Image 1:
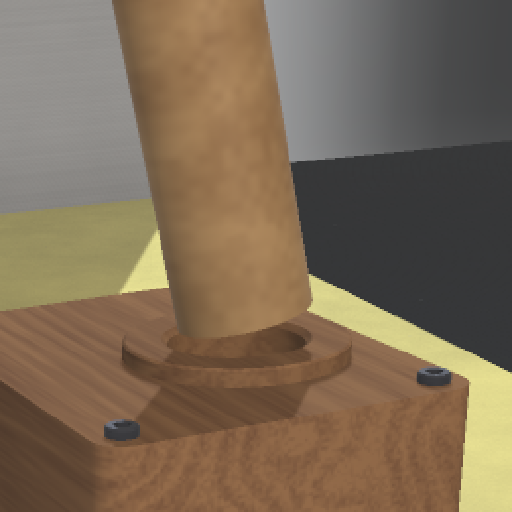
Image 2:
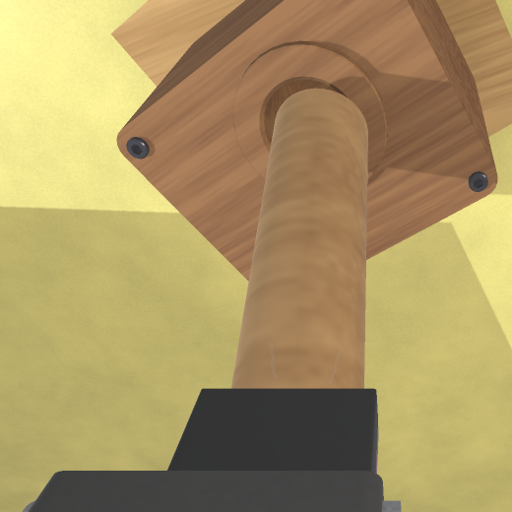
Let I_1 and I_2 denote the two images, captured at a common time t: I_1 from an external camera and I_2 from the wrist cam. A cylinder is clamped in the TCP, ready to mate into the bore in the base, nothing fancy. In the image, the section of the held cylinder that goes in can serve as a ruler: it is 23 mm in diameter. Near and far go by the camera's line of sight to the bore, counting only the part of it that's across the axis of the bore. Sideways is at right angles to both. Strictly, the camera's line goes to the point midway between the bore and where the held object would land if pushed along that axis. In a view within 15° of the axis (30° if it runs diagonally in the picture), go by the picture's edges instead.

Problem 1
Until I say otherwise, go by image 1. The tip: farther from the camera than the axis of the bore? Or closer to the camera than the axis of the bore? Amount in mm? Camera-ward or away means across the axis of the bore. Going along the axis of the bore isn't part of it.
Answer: 3.6 mm closer
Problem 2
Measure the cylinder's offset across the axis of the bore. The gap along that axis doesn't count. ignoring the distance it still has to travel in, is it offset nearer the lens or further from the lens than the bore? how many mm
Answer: nearer the lens, 3.6 mm
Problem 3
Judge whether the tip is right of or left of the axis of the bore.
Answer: right
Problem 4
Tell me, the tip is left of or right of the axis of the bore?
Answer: right
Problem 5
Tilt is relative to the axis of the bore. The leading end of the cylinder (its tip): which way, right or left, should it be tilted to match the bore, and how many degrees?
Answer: Left, 11°
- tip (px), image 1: (244, 314)
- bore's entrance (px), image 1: (236, 336)
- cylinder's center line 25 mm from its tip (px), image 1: (217, 165)
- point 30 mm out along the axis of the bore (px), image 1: (240, 157)
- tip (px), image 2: (321, 133)
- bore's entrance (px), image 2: (310, 130)
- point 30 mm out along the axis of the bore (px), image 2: (294, 188)
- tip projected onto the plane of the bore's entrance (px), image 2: (323, 124)
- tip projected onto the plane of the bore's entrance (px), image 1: (243, 342)
